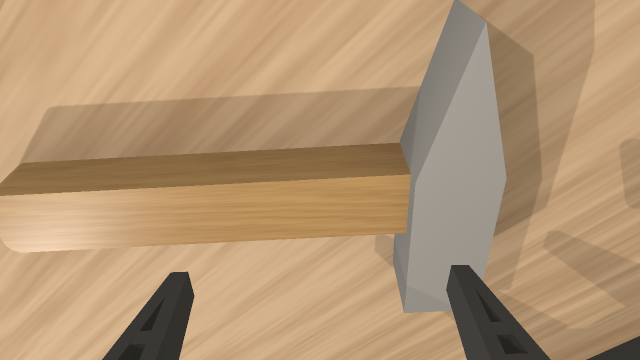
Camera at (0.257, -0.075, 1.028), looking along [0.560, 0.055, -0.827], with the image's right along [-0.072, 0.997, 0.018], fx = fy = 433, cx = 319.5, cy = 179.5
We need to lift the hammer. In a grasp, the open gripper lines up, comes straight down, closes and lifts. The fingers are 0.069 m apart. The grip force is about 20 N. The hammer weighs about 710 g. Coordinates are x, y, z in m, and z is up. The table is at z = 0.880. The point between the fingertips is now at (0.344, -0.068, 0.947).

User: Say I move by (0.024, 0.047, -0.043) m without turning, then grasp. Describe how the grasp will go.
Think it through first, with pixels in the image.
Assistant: Open fingertips: (346, 247) and (524, 243)
Their height above the table: 0.025 m
Way in: clear.
The fingers overlap it by 0.005 m from their tips.
Width at the pads: 0.029 m
Once gripped, the pads press on it head-on.
Weight: about 710 g
Center of mass: (424, 199), 0.016 m horizontally from the middle of where it's gripped
The pads can hold that.
Answer: It's held firmly, and lifts cleanly.

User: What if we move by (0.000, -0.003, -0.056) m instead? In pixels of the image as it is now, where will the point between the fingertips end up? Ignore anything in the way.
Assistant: (310, 168)

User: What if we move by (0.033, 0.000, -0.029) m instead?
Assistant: (312, 284)
